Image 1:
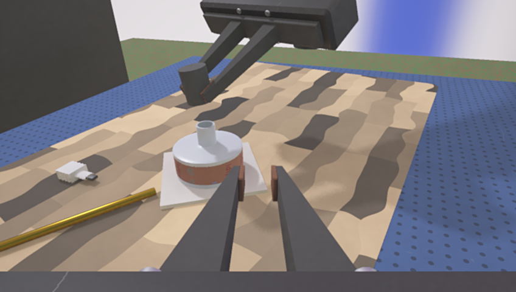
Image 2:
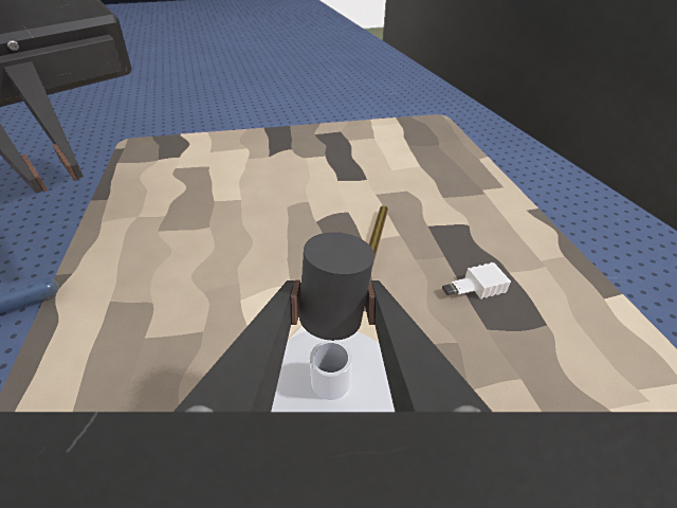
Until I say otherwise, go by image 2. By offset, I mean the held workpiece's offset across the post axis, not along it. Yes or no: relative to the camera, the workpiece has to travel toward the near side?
Yes
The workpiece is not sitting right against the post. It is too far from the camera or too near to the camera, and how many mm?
Too far from the camera, by 1.7 mm.
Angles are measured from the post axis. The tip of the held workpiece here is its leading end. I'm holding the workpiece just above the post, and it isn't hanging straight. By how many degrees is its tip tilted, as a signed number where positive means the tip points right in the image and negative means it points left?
-6°
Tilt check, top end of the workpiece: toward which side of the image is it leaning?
Right
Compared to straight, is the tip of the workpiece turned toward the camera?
Yes
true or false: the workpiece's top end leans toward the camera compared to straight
false
